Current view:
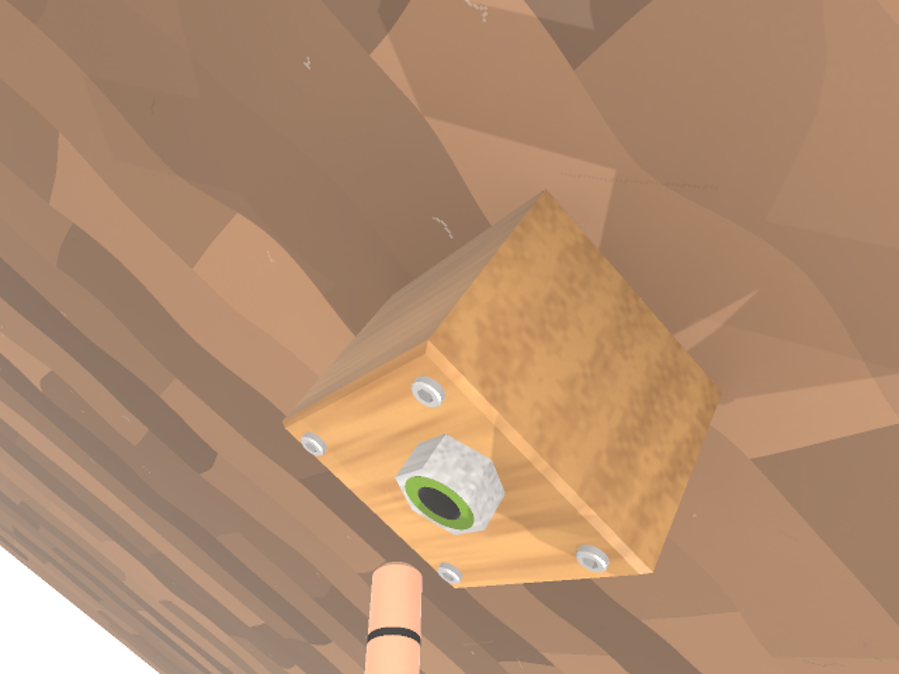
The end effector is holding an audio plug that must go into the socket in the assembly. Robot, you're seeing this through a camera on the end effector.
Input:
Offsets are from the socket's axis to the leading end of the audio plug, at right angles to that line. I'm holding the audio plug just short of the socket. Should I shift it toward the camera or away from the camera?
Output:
I should shift it toward the camera.
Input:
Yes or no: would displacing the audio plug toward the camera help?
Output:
Yes
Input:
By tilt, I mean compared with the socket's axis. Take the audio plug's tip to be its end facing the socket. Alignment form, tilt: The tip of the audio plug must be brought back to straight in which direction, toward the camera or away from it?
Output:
The tip must be brought back 13° toward the camera.
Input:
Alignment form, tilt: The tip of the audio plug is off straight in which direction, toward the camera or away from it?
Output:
The tip is off straight by 13° away from the camera.
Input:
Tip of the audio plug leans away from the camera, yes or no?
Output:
Yes
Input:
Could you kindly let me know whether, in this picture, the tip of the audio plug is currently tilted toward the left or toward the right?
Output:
The tip is tilted toward the left.
